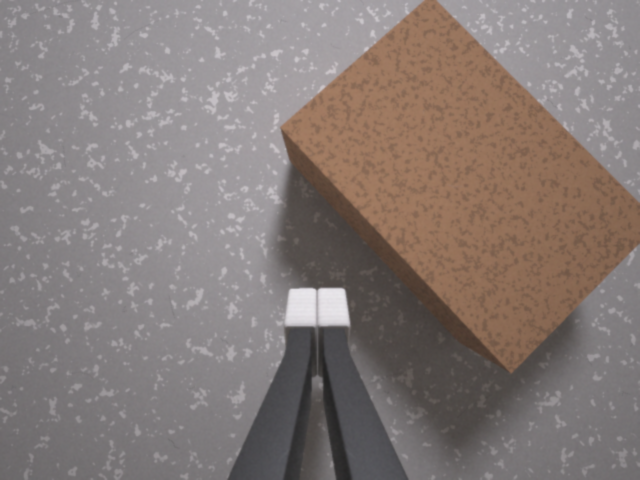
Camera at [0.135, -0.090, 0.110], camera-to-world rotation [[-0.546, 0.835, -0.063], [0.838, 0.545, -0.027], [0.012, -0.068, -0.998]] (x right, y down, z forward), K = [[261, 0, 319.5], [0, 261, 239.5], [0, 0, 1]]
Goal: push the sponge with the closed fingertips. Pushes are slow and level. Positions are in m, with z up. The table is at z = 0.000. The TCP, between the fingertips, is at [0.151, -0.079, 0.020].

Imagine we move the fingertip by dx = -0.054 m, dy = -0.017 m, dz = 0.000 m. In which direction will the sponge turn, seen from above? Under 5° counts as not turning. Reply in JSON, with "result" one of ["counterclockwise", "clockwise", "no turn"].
{"result": "clockwise"}

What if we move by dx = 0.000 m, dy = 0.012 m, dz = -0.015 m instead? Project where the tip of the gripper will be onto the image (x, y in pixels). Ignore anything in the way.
[342, 323]

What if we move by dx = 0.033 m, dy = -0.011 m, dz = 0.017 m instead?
[216, 410]
